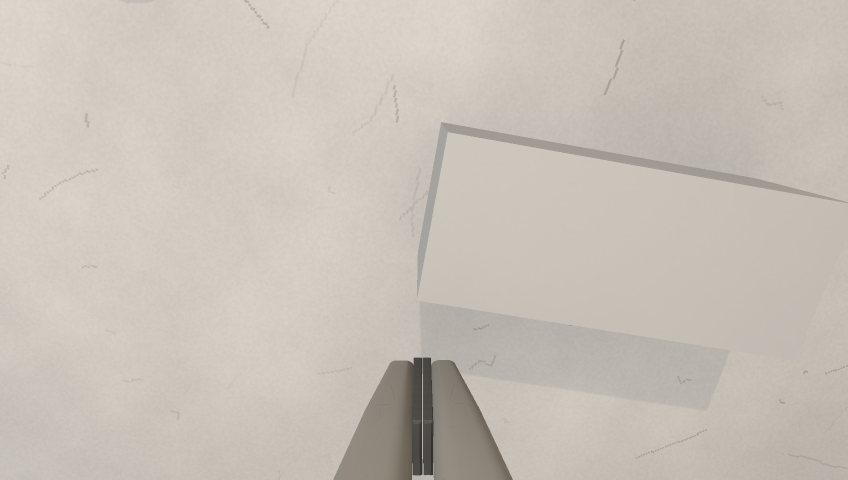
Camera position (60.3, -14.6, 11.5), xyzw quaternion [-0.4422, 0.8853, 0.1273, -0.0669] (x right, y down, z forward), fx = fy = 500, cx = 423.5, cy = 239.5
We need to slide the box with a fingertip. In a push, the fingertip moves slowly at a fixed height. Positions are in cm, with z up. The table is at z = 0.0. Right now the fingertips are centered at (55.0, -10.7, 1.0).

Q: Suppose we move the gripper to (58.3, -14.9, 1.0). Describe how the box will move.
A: It slides, and turns clockwise by about 40° (seen from above).

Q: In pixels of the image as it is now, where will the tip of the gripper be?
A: (484, 162)

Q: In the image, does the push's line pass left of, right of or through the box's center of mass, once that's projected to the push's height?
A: Left of it
